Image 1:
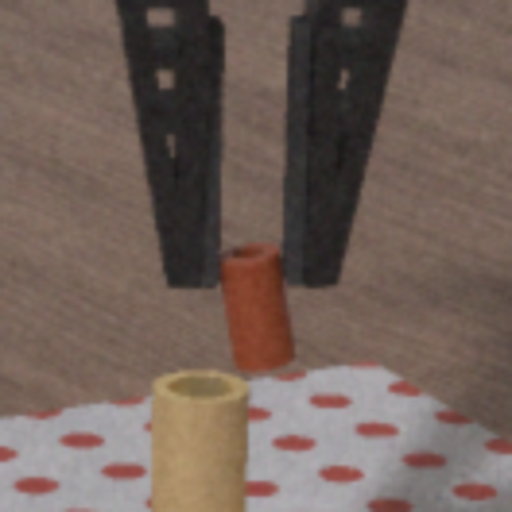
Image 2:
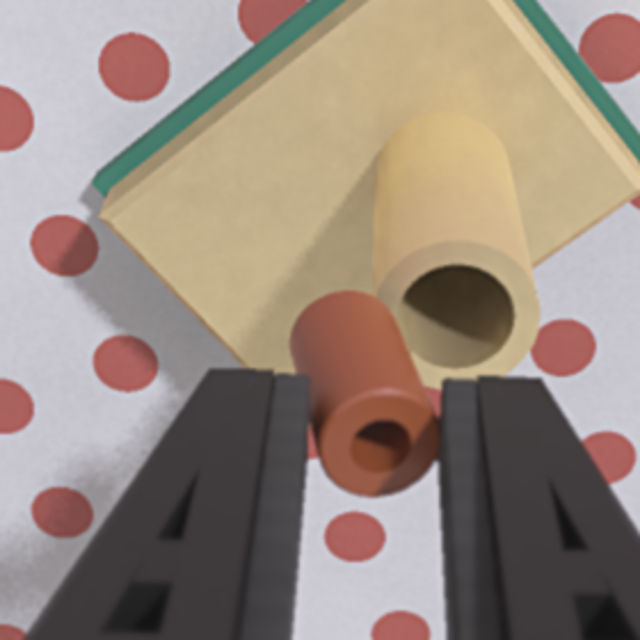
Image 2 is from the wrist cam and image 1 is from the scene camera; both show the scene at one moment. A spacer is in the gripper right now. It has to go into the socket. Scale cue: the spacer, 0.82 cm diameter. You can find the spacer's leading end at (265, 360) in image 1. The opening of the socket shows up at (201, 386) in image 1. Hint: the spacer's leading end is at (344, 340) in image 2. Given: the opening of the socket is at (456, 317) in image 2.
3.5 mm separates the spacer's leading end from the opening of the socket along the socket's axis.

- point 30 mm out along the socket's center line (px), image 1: (206, 164)
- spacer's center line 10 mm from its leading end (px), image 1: (253, 288)
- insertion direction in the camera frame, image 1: [-0.02, 0.88, 0.47]
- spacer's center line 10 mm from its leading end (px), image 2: (367, 408)
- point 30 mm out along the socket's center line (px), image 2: (479, 556)
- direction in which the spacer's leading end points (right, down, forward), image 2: [-0.19, -0.40, 0.90]
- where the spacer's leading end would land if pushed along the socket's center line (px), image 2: (345, 319)
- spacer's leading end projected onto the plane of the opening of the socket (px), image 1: (264, 385)

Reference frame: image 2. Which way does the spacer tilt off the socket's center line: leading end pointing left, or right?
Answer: left

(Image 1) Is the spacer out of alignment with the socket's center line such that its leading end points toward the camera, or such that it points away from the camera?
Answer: away

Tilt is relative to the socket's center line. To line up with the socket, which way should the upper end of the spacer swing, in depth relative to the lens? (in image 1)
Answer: Away from the lens
